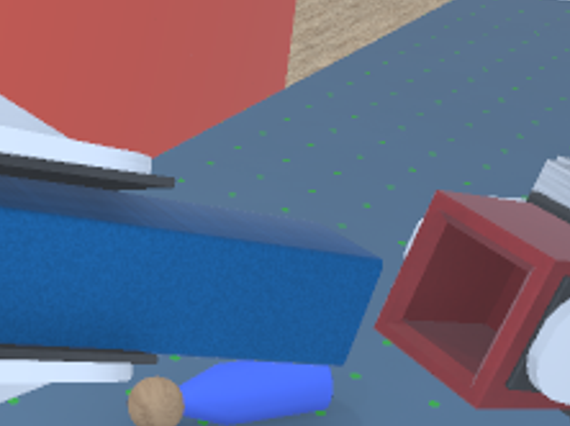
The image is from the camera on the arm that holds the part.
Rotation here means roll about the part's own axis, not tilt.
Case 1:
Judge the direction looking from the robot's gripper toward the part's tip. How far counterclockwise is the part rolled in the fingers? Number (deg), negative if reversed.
-19.3
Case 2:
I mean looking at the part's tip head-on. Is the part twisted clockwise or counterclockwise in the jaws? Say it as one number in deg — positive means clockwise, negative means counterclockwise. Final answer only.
-19.3
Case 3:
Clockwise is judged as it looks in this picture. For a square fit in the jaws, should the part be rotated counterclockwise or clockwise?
counterclockwise
